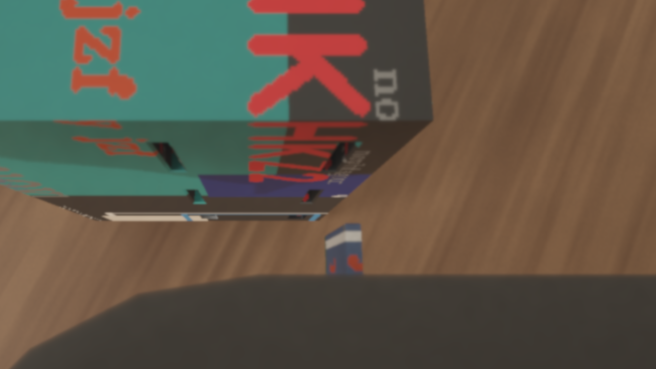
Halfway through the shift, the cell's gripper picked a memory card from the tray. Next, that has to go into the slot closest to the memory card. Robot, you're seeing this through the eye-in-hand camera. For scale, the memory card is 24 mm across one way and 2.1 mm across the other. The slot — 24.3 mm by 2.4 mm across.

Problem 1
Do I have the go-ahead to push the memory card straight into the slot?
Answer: Yes. It's lined up and straight, so slide it straight in.
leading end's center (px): (340, 230)
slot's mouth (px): (338, 159)
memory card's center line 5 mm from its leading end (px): (341, 264)
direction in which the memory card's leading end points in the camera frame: [0.00, -0.96, 0.27]
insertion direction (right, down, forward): [0.00, -0.96, 0.27]
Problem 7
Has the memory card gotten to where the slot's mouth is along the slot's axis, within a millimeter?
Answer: no
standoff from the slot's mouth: 11 mm
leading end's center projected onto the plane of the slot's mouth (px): (337, 159)
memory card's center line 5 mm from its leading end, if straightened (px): (341, 264)
